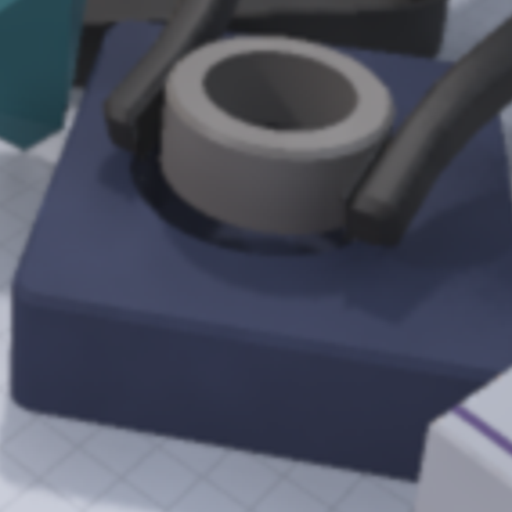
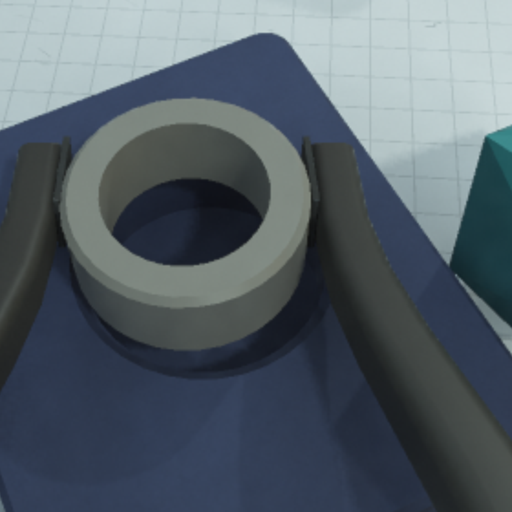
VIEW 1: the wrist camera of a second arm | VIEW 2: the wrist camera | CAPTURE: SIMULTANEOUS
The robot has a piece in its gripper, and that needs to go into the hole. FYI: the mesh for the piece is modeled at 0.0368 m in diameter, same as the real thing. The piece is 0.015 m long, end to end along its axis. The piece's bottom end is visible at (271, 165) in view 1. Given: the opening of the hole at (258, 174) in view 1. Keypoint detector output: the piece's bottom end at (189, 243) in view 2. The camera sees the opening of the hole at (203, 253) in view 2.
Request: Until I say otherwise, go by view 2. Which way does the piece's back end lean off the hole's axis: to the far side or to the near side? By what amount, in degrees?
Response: 0°
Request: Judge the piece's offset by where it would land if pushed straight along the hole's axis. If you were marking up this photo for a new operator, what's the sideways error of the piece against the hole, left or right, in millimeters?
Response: Left, 2.2 mm
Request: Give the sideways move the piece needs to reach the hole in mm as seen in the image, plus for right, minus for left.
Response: +2.2 mm
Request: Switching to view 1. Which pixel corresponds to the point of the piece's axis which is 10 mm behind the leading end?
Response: (277, 113)
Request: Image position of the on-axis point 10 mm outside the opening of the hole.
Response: (264, 123)
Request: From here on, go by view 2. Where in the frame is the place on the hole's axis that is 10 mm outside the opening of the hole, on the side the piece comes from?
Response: (201, 219)
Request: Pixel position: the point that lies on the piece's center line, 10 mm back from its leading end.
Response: (185, 208)
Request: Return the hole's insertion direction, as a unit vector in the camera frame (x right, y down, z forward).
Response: [0.05, 0.56, 0.83]
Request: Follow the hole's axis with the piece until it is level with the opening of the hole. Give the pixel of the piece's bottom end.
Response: (189, 252)
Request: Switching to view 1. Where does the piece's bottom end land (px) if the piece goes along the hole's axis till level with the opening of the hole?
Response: (269, 179)
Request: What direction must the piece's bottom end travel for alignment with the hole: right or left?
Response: left
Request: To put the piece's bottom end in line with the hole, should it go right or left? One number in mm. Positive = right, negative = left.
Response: -1.9
